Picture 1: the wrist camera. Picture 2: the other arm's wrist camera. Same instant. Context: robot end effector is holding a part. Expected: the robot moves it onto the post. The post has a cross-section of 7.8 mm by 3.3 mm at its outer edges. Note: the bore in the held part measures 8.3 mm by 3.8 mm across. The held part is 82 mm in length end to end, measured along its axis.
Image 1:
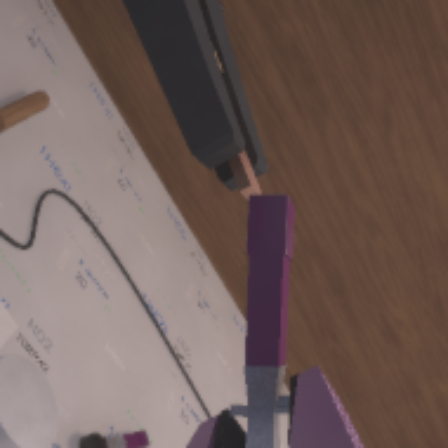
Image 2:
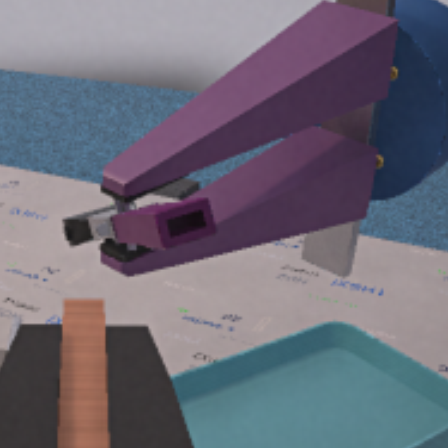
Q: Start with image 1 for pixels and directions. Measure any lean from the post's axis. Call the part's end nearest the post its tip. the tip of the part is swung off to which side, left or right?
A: right

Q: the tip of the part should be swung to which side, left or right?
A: left

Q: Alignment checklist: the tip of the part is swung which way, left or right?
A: right

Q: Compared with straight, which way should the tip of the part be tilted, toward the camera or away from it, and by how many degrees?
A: Away from the camera, 21°

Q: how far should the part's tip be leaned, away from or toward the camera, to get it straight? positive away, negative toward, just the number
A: +21°

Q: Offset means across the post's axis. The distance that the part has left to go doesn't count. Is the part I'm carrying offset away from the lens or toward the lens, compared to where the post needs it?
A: It's offset toward the lens.

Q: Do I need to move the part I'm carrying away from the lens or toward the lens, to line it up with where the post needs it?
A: I need to move it away from the lens.

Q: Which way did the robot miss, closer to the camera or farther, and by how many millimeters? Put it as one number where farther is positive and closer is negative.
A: -22.4 mm
